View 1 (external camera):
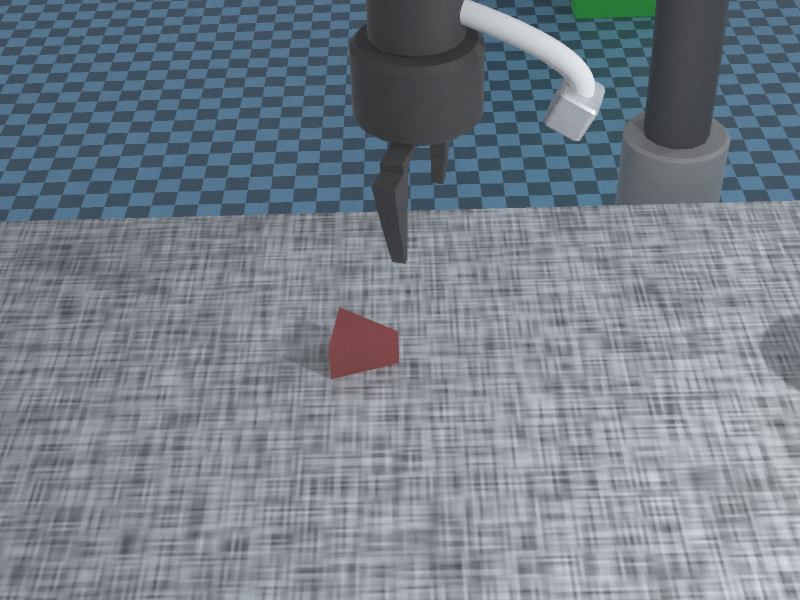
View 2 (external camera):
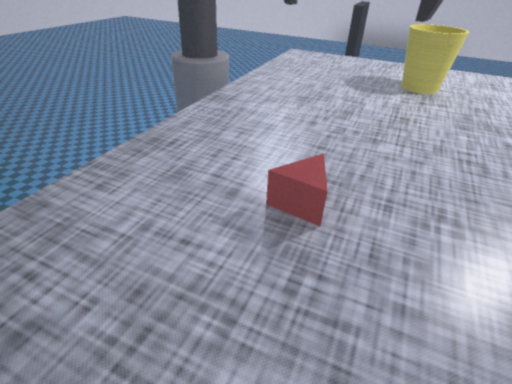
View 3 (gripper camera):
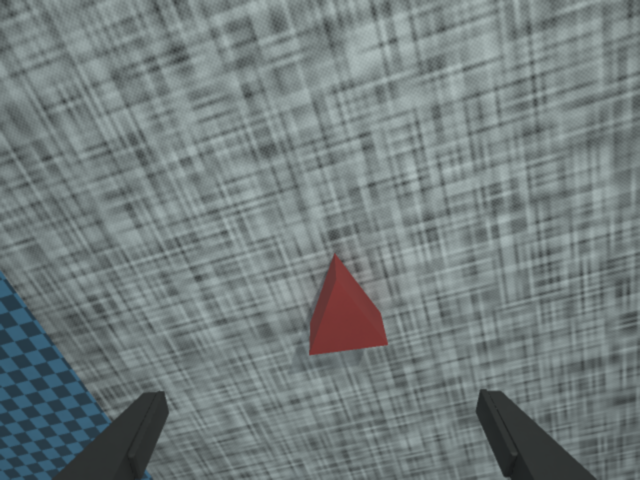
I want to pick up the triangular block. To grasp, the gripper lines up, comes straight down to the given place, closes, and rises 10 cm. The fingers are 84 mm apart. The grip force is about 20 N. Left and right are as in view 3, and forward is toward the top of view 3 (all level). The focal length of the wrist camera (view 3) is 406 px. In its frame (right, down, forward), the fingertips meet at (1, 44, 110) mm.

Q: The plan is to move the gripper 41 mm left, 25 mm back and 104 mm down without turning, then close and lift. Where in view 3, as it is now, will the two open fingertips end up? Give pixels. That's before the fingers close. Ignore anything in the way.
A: (164, 282) and (322, 282)

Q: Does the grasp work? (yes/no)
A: no

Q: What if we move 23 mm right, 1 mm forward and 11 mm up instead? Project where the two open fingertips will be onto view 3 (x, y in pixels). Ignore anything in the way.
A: (246, 434) and (587, 433)

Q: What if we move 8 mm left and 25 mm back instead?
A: (152, 462) and (435, 461)
